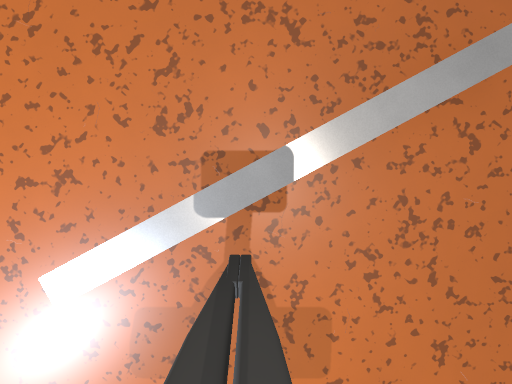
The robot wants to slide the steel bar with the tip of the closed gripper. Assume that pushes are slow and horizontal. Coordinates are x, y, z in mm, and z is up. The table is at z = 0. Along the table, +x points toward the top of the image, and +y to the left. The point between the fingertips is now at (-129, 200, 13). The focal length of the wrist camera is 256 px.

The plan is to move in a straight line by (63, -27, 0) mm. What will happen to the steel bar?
It slides along with almost no turn.

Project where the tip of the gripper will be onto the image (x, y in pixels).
(288, 151)
